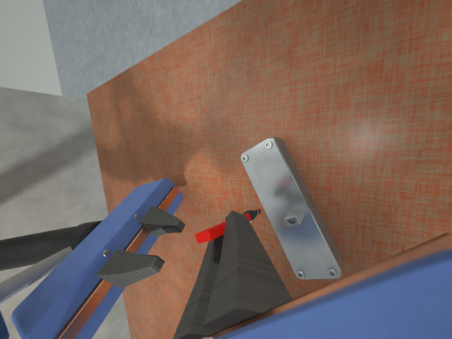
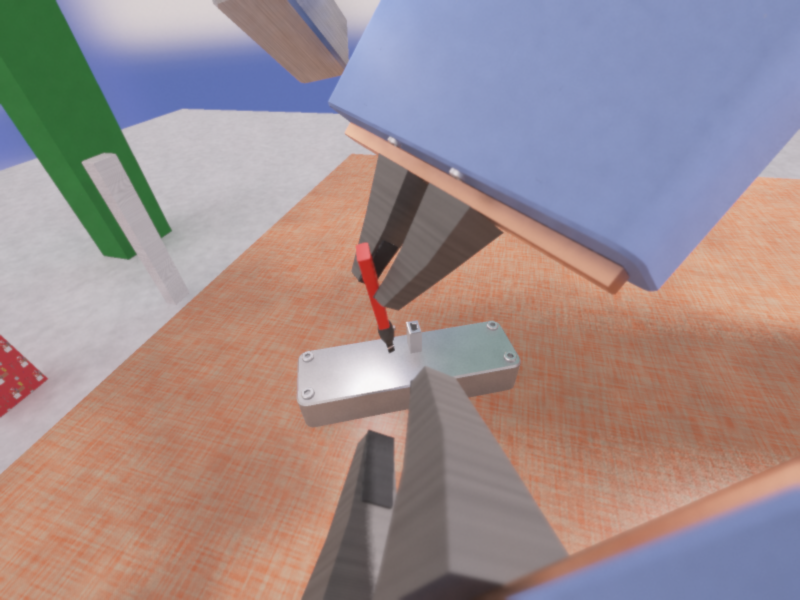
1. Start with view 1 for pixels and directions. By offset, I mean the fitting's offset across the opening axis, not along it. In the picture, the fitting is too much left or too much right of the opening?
Too much left
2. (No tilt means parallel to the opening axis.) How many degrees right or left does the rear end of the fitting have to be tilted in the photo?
5° right.
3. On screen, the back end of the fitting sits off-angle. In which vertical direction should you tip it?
Down
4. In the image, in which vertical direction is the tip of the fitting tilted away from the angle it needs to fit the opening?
Down
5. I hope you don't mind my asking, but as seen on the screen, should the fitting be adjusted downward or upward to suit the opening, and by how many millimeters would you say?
Downward, 4 mm
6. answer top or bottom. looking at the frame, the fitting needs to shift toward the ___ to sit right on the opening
bottom
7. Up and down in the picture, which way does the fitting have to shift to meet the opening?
Down
